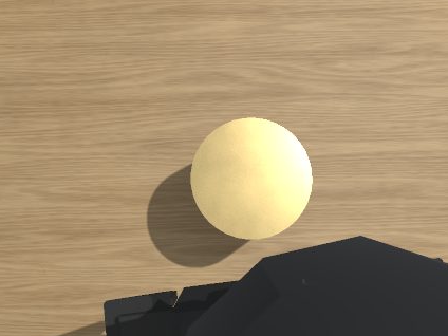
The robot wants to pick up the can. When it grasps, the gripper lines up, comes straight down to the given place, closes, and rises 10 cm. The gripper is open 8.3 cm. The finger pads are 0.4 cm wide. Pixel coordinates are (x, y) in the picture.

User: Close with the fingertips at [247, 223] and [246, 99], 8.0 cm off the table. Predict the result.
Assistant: A finger hits the can on the way in.
